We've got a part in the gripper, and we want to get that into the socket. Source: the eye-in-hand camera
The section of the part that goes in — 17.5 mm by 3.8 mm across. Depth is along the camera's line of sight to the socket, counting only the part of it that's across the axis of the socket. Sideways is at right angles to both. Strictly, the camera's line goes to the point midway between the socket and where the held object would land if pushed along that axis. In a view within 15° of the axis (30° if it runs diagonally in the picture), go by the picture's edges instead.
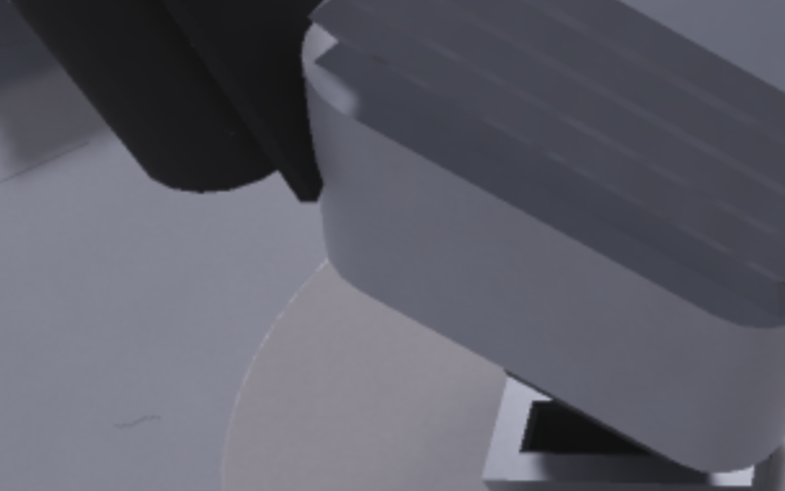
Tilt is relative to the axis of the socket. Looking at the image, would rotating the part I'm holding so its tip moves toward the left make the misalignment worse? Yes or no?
Yes
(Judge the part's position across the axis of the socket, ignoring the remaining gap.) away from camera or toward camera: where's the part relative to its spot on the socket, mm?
away from camera, 1.6 mm
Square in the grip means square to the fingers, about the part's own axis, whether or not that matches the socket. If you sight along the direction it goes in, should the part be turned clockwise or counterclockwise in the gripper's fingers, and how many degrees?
Counterclockwise, 21 degrees
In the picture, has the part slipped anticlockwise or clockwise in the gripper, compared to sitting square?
clockwise
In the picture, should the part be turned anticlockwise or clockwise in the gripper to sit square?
anticlockwise
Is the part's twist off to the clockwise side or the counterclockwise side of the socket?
clockwise
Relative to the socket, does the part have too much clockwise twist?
Yes.
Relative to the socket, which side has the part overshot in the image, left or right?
Left
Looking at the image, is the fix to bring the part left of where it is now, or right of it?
The fix is to bring it right.
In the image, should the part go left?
No
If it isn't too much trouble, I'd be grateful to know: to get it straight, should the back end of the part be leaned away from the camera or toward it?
Away
